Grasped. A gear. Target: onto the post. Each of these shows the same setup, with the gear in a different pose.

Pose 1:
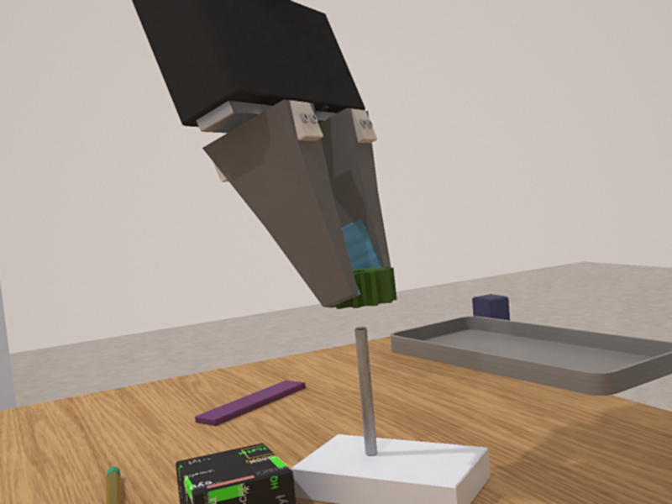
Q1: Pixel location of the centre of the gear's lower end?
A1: [362, 303]

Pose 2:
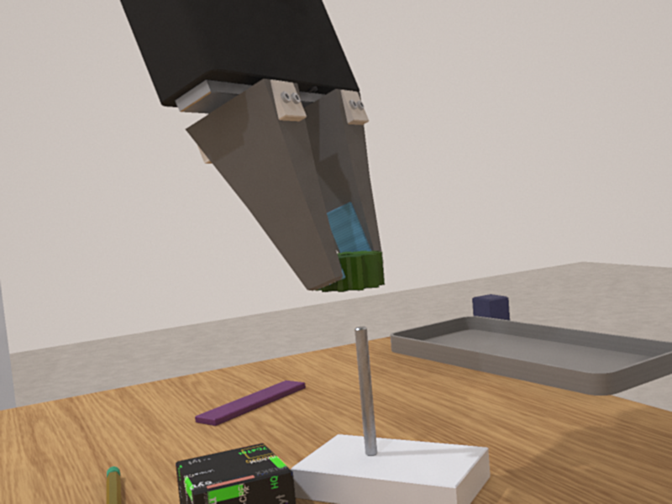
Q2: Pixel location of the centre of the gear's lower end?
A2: [349, 287]

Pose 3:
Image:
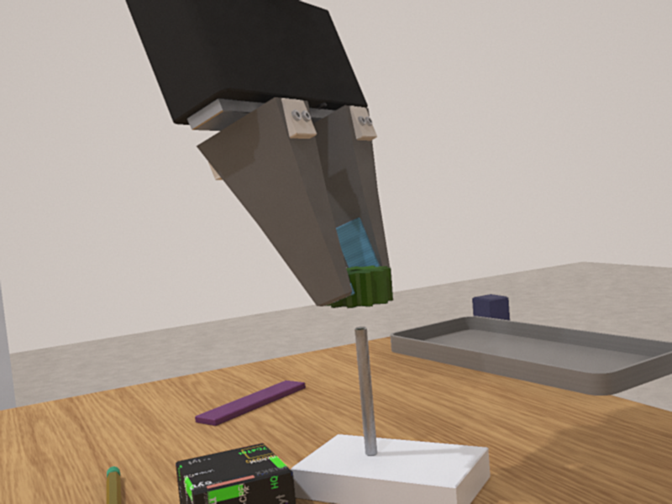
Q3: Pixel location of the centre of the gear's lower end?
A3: [358, 302]

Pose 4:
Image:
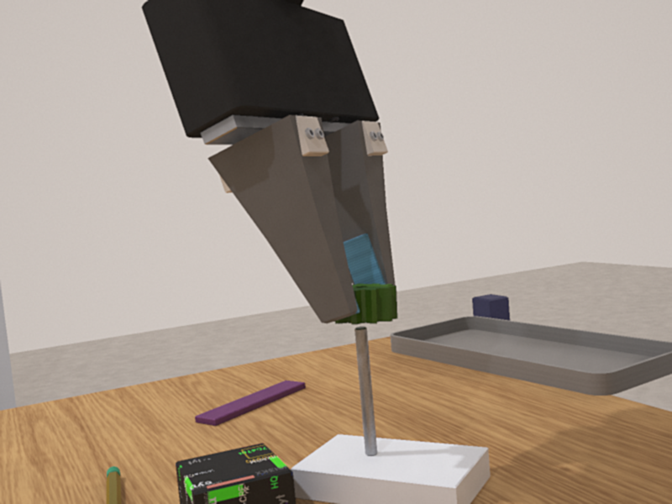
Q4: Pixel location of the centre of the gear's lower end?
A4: [362, 319]

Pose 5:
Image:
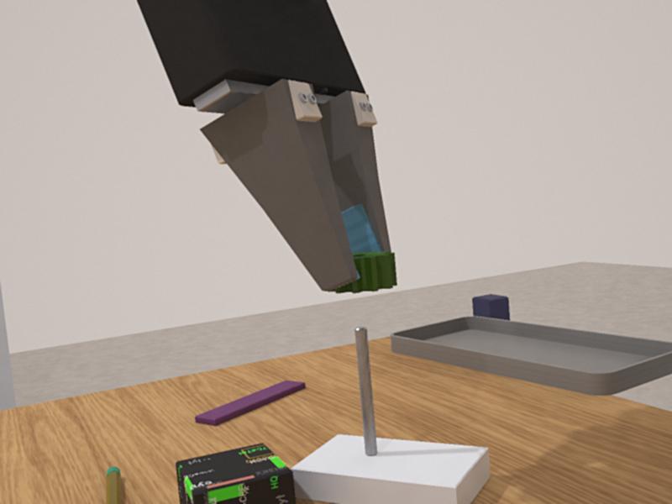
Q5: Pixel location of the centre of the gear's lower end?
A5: [362, 287]

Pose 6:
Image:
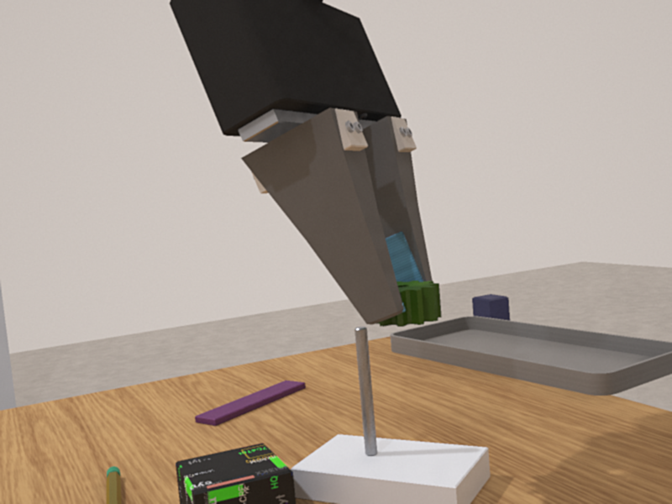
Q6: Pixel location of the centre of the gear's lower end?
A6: [405, 319]

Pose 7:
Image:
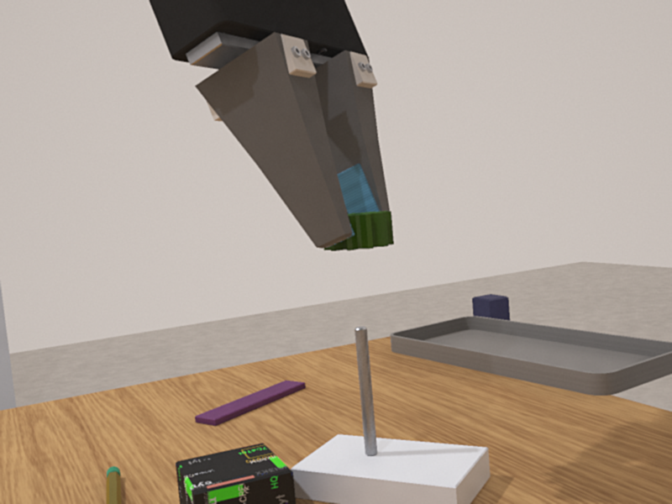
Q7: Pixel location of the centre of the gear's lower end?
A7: [358, 246]

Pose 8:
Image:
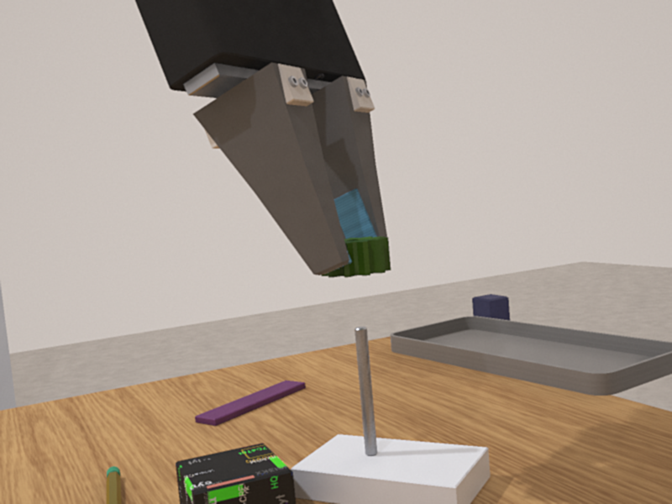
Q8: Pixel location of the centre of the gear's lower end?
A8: [356, 272]
